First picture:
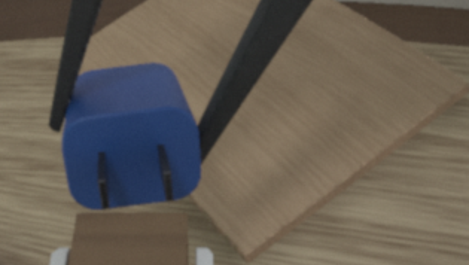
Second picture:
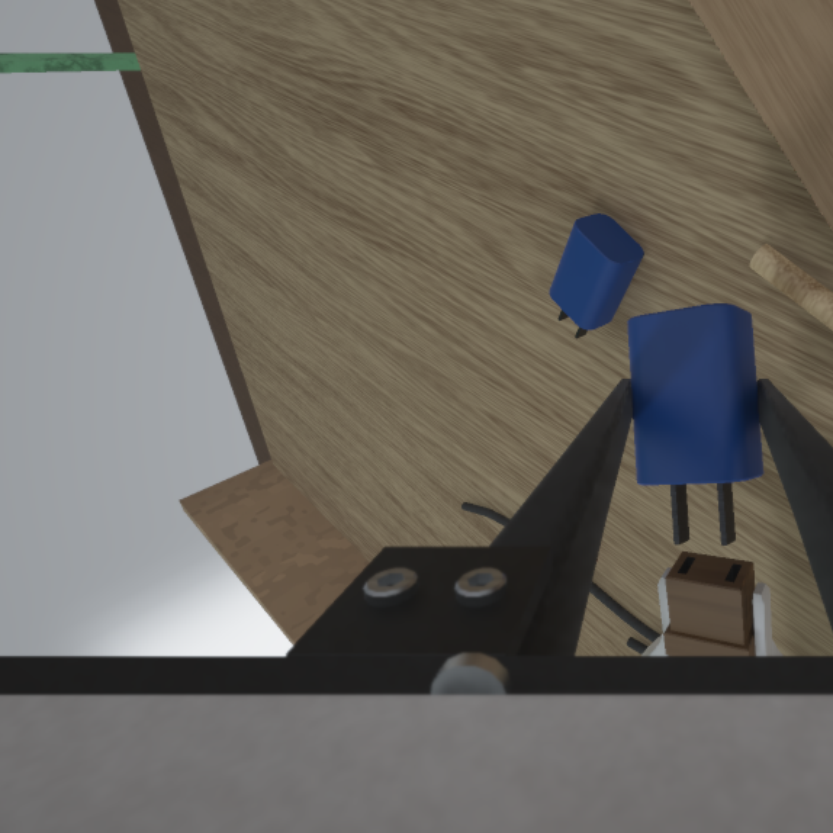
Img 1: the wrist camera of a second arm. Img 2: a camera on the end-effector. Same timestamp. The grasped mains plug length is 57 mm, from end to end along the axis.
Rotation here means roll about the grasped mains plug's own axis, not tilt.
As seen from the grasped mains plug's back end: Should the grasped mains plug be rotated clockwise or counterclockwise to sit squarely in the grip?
Counterclockwise
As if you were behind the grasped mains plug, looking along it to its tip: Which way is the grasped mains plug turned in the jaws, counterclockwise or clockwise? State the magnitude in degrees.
Clockwise, 25°
